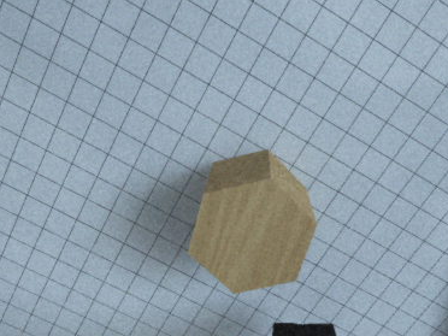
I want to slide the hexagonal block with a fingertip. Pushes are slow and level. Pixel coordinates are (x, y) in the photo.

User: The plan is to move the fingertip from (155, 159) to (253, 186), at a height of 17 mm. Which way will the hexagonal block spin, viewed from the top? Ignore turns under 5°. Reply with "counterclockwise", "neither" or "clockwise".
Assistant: clockwise
